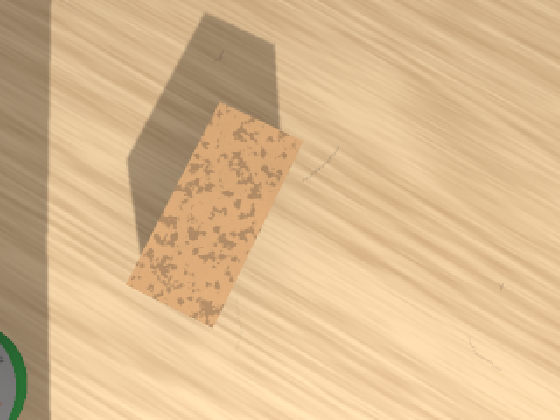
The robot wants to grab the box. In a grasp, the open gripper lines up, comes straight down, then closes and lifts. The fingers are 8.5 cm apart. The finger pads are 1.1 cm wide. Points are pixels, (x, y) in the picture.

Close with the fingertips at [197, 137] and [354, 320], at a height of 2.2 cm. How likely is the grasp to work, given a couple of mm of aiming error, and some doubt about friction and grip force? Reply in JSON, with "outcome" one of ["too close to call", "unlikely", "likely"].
{"outcome": "likely"}
